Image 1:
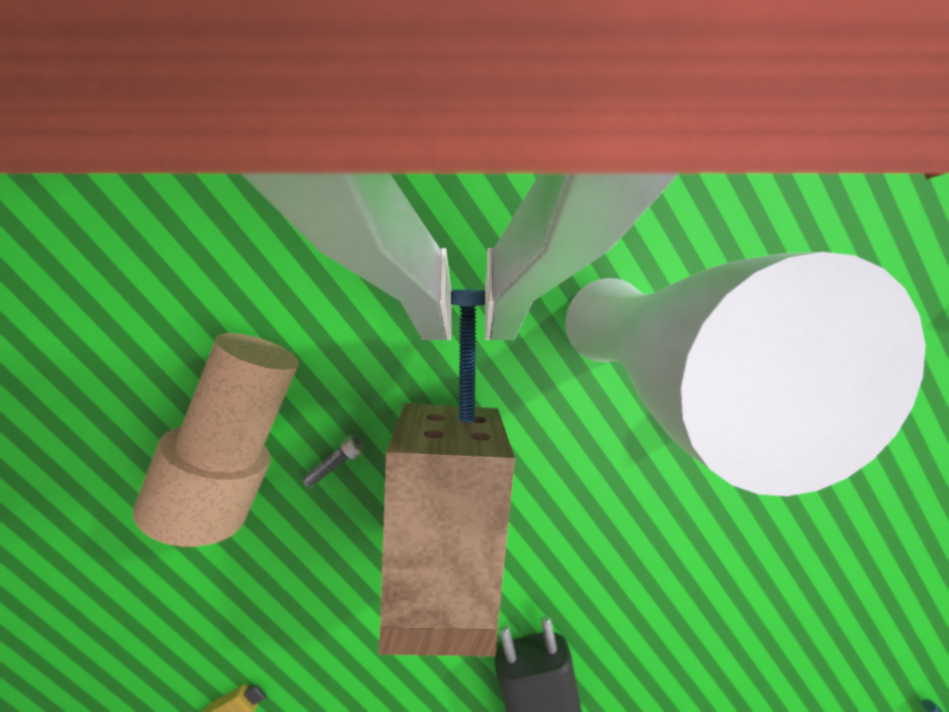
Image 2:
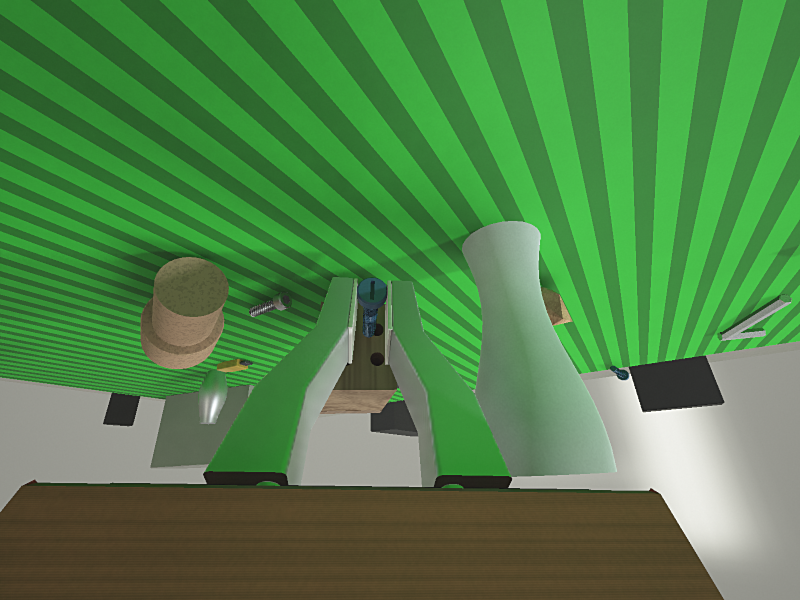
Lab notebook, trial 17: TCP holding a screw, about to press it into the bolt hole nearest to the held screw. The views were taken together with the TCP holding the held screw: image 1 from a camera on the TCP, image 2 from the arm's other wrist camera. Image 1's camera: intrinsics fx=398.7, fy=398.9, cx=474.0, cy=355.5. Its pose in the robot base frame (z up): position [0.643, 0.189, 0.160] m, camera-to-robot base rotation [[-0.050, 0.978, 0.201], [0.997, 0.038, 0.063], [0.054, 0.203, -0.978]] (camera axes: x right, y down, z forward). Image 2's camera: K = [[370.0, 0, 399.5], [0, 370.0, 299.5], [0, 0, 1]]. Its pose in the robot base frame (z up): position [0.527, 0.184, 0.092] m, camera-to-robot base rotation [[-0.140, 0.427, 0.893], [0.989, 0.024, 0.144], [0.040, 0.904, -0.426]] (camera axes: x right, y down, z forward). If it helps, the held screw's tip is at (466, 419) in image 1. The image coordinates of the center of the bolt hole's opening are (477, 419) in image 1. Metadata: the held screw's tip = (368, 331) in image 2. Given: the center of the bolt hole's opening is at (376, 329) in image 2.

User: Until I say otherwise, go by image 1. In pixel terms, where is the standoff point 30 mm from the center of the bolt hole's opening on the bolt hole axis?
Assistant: (484, 334)
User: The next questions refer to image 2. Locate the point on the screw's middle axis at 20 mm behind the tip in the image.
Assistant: (370, 315)
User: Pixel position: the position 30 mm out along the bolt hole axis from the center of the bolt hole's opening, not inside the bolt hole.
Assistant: (385, 303)
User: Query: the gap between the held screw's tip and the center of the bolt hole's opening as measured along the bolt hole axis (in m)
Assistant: 0.000
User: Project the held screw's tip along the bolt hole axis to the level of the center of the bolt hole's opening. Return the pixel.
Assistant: (368, 332)
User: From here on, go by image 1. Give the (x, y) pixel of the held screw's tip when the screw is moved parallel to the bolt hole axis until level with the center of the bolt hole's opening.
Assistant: (466, 420)
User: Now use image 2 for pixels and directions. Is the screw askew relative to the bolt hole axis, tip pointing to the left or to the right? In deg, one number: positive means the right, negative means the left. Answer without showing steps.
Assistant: 3.3
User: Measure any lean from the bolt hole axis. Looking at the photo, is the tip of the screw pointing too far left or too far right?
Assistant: It's pointing too far right.
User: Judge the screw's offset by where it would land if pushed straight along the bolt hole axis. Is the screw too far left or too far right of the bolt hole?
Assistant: left
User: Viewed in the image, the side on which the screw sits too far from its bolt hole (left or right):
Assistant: Left
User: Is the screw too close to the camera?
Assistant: Yes.
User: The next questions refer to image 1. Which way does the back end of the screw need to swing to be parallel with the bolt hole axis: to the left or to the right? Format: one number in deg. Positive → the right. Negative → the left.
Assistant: 3.5
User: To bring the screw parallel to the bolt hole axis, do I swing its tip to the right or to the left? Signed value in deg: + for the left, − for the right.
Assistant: 3.5
